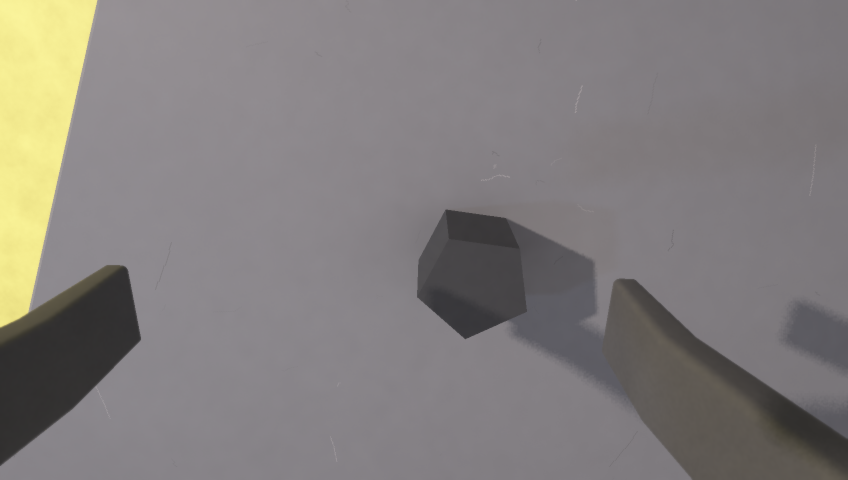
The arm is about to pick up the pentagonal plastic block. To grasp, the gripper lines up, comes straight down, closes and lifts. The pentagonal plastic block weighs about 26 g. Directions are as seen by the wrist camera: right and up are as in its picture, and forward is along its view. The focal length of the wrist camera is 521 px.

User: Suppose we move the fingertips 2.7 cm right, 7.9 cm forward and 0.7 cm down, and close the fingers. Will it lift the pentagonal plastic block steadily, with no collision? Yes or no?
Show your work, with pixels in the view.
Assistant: Open fingertips: (333, 297) and (605, 304)
Their height above the table: 2.0 cm
Way in: clear.
The fingers overlap it by 1.2 cm from their tips.
Width at the pads: 3.6 cm
Once gripped, the pads press on it head-on.
Weight: about 26 g
Center of mass: (471, 268), 1.0 cm horizontally from the middle of where it's gripped
The pads can hold that.
Answer: Yes

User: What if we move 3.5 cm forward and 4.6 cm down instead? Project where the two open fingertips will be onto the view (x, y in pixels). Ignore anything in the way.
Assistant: (205, 458) and (562, 467)

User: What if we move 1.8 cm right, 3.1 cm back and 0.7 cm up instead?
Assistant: (136, 282) and (800, 300)

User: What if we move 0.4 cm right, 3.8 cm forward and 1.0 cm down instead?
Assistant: (225, 323) and (574, 333)

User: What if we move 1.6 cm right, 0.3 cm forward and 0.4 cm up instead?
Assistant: (218, 285) and (676, 297)
